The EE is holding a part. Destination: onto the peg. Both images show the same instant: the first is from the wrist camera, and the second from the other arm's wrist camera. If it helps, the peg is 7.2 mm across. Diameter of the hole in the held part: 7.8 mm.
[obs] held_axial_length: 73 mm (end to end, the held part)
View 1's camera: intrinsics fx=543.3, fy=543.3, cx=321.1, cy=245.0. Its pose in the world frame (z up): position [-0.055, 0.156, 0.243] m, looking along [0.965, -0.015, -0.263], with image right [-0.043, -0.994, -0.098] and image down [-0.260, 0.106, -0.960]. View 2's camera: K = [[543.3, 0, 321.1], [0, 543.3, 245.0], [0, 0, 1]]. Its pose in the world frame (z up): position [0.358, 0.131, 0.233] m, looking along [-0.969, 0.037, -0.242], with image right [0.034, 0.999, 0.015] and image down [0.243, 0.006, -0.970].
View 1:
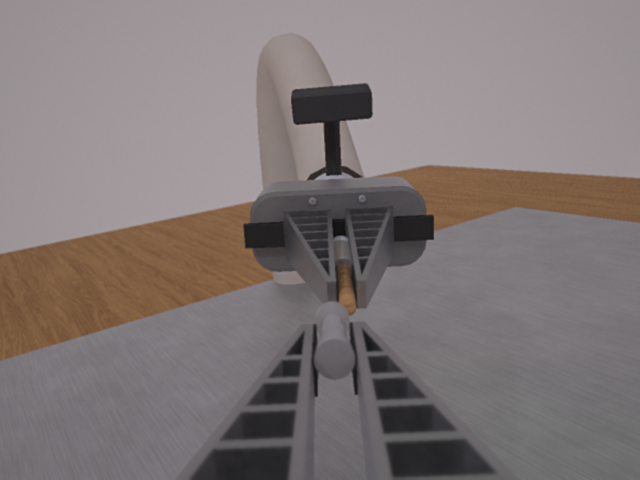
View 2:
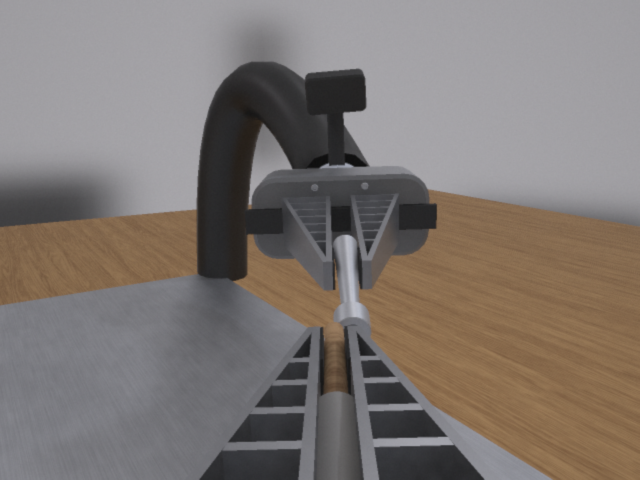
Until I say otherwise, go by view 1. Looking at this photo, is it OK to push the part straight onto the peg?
No. Swing the part's tail end 13° farther from the camera, pivoting on its leading end. Move the part 7 mm right and 2 mm closer to the camera. Then guide it straight on.
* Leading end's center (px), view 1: [332, 317]
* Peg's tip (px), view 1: [348, 309]
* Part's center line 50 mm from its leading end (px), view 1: [333, 342]
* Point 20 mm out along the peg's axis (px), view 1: [350, 327]
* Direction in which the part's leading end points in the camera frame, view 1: [0.01, -0.04, 1.00]
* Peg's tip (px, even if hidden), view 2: [333, 329]
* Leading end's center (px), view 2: [352, 332]
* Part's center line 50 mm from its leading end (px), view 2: [347, 268]
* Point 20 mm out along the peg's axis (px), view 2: [333, 309]
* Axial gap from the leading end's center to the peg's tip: 2 mm
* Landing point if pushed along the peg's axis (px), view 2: [352, 335]
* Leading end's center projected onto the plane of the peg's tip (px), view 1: [332, 315]
